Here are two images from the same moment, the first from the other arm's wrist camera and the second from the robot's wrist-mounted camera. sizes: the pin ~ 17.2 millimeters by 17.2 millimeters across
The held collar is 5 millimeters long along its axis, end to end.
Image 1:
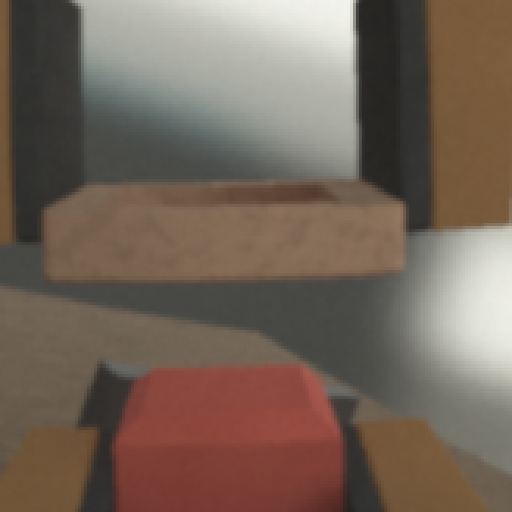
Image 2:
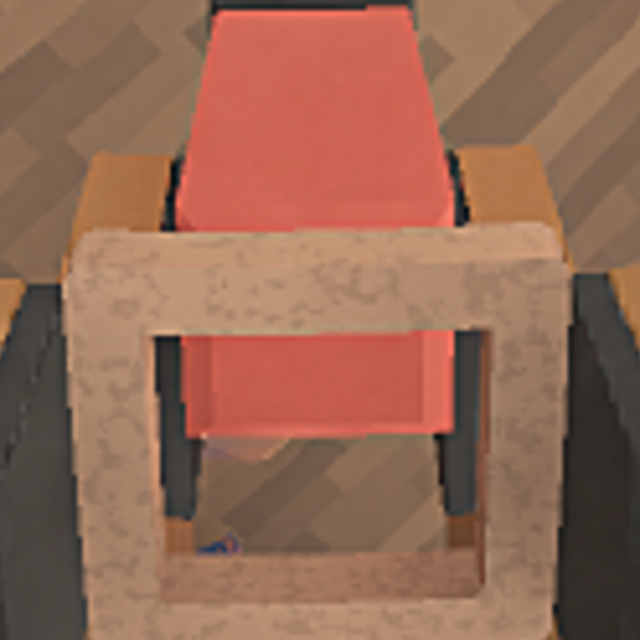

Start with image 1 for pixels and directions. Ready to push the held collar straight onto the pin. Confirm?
Yes. It's lined up and straight, so push it straight on.

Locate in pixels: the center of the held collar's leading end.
(223, 254)

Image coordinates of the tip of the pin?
(227, 387)

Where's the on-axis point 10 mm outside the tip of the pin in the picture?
(224, 271)

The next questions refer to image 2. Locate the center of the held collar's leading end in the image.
(318, 430)

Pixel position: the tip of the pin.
(317, 338)

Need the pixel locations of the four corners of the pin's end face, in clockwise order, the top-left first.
(207, 245), (424, 241), (423, 422), (214, 426)

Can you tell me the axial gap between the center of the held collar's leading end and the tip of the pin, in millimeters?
11

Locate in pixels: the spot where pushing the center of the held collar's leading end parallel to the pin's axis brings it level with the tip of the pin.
(317, 338)

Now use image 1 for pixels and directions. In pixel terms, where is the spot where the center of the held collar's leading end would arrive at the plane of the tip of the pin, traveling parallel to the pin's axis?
(227, 387)

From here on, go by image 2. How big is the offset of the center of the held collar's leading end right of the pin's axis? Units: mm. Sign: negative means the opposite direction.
0

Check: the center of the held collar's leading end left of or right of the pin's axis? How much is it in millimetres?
0 mm
